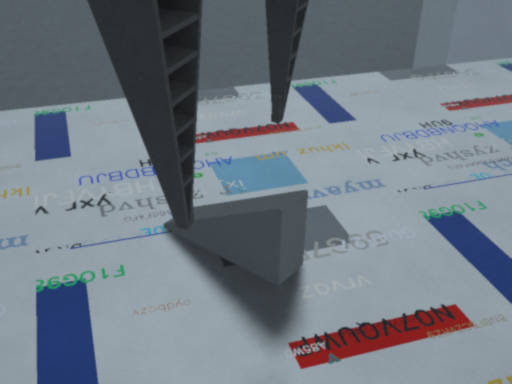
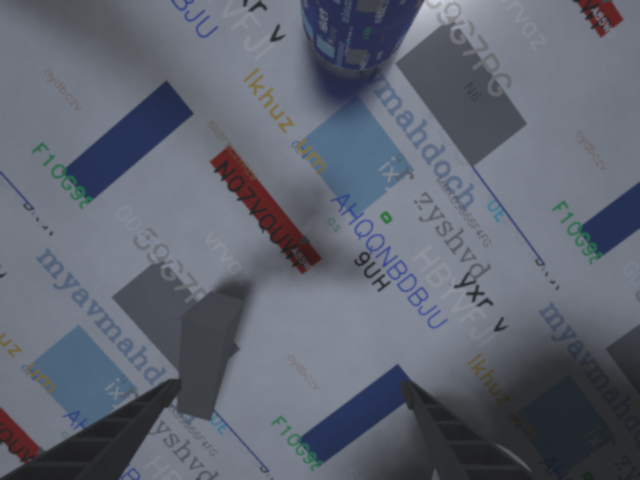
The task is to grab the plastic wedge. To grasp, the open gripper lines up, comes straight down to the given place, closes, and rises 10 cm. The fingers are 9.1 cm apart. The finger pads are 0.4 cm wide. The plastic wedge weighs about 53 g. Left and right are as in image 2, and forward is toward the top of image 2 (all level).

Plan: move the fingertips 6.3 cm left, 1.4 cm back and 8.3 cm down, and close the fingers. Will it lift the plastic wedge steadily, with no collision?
Yes

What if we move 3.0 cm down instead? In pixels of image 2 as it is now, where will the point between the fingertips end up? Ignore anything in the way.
[295, 353]
